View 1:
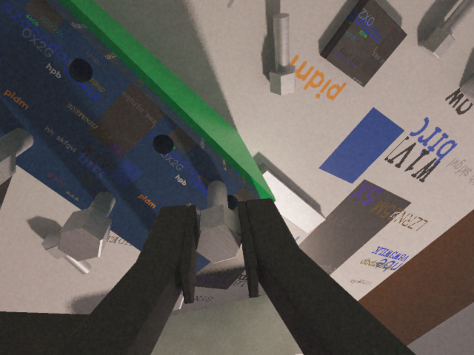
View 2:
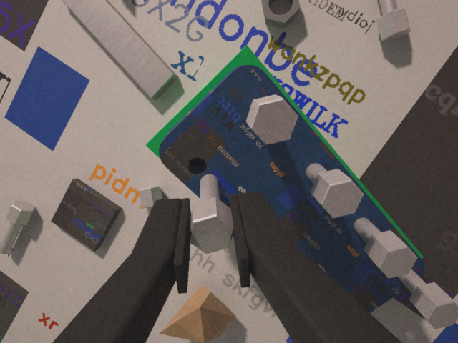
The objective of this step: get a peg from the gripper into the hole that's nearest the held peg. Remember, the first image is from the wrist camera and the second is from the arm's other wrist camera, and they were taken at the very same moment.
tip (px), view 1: (216,189)
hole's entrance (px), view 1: (228,202)
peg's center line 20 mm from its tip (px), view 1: (217,213)
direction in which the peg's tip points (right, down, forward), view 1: [-0.07, -0.39, 0.92]
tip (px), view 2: (209,182)
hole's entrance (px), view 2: (197,166)
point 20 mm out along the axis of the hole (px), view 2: (195,185)
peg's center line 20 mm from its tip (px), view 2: (210,206)
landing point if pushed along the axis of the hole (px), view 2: (209,182)
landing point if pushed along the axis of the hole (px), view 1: (216,188)
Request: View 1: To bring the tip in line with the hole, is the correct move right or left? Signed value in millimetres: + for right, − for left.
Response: 4.3
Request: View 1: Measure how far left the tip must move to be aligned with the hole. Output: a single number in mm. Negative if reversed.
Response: -4.3
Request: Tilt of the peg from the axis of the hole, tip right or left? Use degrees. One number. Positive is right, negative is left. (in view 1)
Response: 0
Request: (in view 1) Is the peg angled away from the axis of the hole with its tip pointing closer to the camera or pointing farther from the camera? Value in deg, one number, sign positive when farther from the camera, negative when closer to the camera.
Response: 4
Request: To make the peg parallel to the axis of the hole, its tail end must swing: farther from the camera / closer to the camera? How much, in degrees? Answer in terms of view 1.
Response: 4° farther
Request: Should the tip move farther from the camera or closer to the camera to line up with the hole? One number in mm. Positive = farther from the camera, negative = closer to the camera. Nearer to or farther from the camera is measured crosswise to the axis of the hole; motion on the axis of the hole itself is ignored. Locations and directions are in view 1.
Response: 7.2
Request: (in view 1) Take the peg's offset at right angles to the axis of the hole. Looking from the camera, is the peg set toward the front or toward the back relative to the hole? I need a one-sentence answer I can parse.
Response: It is set toward the front.
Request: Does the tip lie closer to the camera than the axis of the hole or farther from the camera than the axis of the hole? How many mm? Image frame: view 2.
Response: 6.5 mm farther
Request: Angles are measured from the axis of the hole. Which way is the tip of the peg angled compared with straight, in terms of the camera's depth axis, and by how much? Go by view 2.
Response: Toward the camera, 4°
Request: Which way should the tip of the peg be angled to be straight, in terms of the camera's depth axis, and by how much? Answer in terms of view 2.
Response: Away from the camera, 4°
